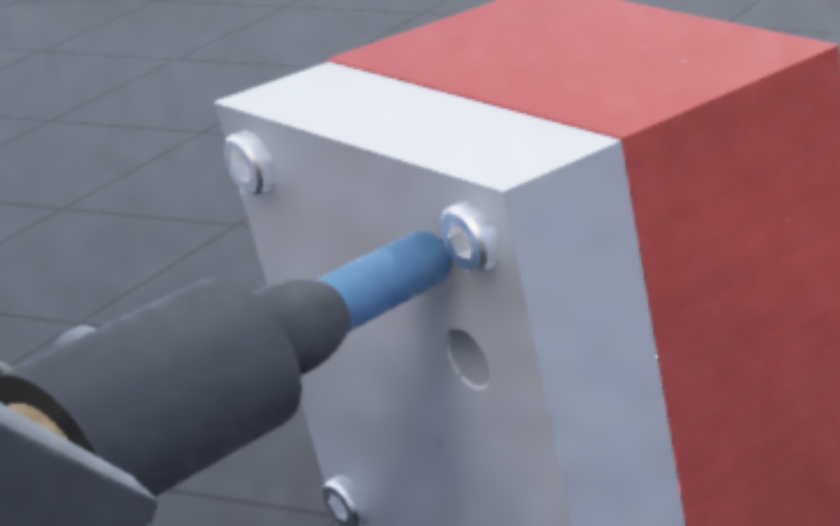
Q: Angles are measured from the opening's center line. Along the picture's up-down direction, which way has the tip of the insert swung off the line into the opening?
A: Upward
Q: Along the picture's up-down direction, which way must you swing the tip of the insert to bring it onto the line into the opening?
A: Downward
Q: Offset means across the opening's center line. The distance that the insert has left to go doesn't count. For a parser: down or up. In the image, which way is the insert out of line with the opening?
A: up
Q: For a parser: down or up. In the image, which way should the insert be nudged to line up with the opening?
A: down
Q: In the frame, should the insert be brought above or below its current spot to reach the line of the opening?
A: Below
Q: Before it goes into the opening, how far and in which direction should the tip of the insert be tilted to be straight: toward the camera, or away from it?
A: 11.8° toward the camera
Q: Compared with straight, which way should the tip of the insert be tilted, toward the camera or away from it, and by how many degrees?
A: Toward the camera, 11.8°
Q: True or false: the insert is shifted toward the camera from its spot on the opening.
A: True
